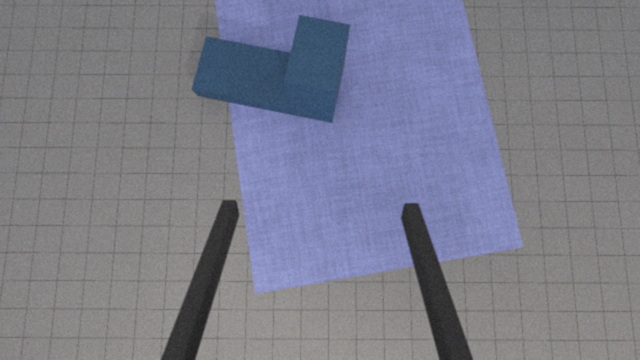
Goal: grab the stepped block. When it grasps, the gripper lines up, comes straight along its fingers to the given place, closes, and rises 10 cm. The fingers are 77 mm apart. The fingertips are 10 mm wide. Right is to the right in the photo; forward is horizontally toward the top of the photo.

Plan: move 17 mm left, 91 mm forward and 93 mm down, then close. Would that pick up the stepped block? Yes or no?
No

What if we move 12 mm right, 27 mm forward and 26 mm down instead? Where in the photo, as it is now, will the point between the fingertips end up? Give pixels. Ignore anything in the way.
[341, 162]

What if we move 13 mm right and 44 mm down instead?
[341, 211]
